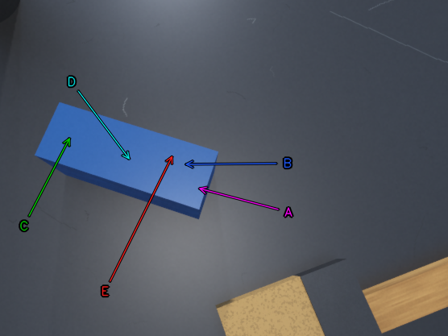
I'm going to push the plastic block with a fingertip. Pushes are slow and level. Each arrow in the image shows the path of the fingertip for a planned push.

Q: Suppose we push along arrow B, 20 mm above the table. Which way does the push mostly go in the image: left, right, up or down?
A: left

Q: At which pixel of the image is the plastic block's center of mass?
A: (133, 164)

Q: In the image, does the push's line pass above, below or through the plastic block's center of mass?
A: Through it

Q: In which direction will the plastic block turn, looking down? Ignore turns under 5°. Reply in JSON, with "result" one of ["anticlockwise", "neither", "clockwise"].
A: {"result": "neither"}
